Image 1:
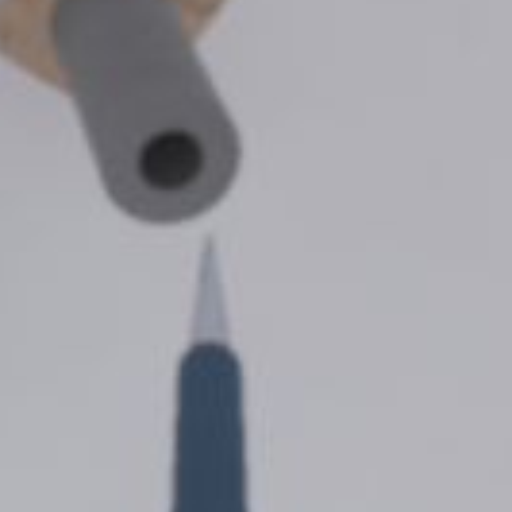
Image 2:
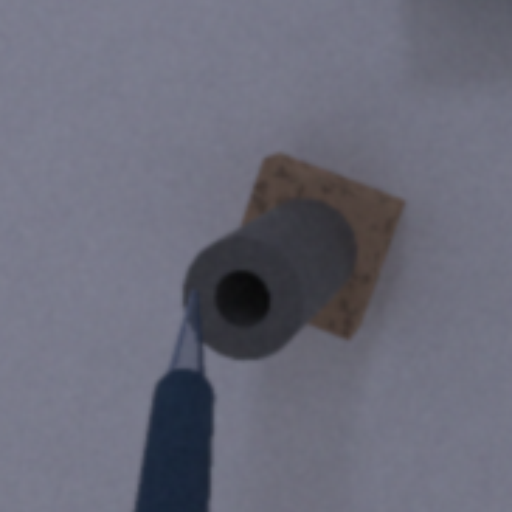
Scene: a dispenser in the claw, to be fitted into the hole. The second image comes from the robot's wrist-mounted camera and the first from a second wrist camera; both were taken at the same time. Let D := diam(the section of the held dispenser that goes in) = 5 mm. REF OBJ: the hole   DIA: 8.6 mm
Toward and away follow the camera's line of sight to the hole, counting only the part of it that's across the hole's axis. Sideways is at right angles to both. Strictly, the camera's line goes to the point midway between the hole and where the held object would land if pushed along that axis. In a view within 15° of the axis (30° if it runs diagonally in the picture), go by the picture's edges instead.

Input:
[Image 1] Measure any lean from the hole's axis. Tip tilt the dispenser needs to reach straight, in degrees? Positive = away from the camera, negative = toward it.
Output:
-15°

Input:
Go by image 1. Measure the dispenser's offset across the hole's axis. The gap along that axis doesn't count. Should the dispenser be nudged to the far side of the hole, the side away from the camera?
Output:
No

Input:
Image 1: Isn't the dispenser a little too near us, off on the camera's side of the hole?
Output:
No

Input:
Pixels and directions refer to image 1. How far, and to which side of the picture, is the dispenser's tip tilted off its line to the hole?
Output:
9° to the right

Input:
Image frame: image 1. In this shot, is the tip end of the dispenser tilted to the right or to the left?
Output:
It's tilted to the right.
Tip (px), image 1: x=209, y=237
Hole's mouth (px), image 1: x=171, y=160
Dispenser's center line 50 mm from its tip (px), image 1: x=209, y=432
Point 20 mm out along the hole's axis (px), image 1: x=207, y=243
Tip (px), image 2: x=194, y=292
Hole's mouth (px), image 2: x=242, y=298
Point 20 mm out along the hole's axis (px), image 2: x=201, y=331
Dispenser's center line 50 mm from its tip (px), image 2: x=178, y=447
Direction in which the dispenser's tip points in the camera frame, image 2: [0.00, -0.20, 0.98]
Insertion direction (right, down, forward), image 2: [0.27, -0.10, 0.96]
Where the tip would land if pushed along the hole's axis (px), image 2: x=219, y=275
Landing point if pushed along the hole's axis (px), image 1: x=188, y=188
